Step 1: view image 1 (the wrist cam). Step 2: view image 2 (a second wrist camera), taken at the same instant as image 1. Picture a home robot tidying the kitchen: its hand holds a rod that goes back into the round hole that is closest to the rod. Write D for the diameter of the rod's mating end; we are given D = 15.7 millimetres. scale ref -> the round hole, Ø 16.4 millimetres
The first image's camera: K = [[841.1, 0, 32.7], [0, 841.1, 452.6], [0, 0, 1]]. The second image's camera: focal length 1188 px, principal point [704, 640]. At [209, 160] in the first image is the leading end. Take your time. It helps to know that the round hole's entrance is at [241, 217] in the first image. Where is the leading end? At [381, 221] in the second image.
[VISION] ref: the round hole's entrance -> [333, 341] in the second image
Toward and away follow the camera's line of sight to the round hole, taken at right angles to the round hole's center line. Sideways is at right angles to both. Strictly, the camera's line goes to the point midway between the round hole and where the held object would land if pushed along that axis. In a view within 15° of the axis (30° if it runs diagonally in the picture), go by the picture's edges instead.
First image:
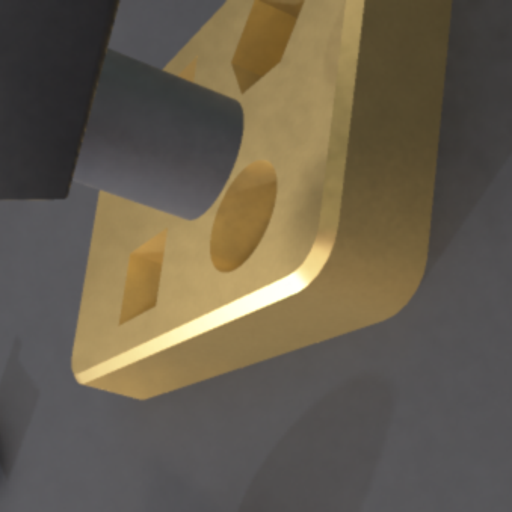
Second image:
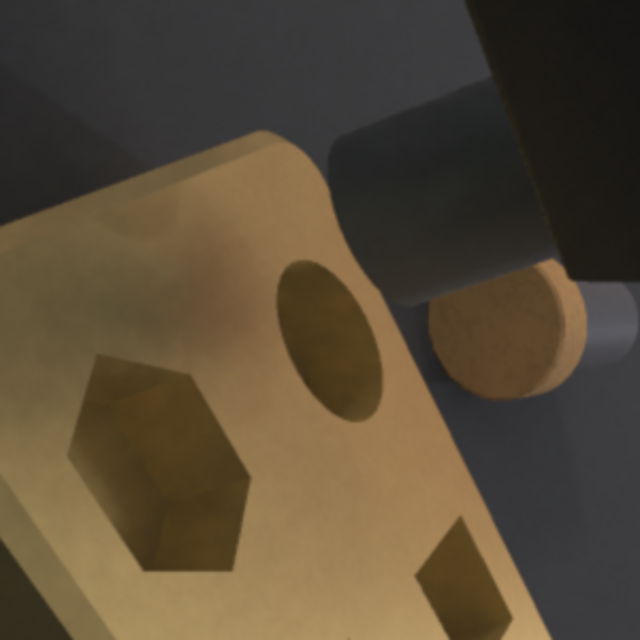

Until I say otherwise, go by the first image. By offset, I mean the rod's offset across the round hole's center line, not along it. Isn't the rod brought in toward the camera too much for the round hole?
Yes

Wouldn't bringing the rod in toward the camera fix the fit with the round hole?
No

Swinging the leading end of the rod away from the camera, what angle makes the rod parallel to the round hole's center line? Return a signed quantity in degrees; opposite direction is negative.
1
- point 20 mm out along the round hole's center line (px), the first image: [117, 172]
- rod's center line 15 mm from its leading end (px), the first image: [105, 121]
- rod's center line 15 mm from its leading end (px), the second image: [524, 169]
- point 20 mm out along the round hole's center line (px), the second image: [508, 279]
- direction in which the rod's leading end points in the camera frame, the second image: [-0.93, 0.20, 0.32]
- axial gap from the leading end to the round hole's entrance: 11.1 mm
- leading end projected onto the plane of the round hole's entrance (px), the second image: [284, 259]
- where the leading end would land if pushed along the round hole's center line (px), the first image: [280, 187]

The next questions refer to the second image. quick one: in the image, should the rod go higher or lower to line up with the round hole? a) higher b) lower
b

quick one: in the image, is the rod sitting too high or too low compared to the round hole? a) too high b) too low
a
